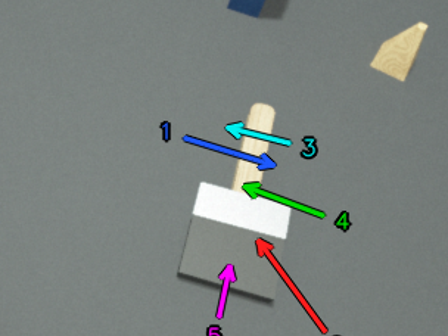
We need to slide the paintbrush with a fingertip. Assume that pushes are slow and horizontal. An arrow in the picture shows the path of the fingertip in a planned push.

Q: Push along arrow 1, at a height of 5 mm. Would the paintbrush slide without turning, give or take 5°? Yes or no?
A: No
